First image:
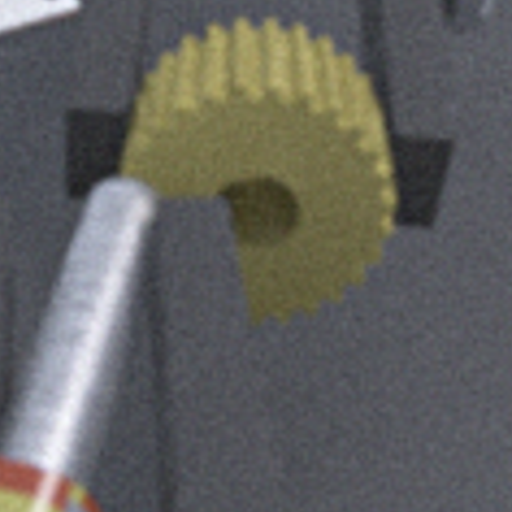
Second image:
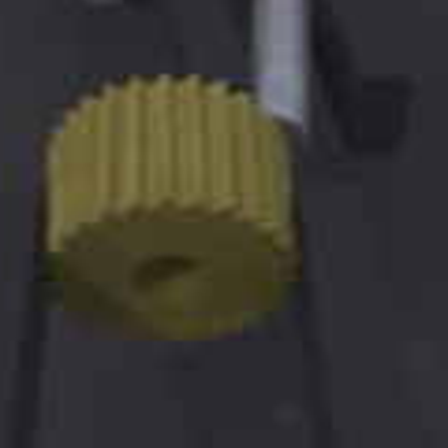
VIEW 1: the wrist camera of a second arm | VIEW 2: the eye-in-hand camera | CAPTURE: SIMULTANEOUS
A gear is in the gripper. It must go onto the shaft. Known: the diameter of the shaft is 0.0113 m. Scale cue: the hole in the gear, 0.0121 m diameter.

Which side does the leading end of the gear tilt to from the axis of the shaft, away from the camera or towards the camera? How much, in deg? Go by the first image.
towards, 9 degrees
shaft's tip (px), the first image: (129, 212)
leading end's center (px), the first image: (256, 213)
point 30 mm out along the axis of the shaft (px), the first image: (170, 96)
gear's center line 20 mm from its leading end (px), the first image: (256, 145)
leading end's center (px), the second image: (169, 157)
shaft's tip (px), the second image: (274, 143)
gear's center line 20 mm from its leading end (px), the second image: (170, 257)
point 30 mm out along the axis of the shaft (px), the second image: (265, 277)
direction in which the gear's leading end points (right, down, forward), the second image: [-0.02, -0.80, 0.60]
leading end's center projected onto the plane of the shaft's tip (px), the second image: (172, 138)
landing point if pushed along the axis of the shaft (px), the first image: (251, 235)
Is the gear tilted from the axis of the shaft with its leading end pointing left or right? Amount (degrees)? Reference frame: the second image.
left, 7 degrees
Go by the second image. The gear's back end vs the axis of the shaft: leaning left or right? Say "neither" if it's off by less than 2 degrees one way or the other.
right
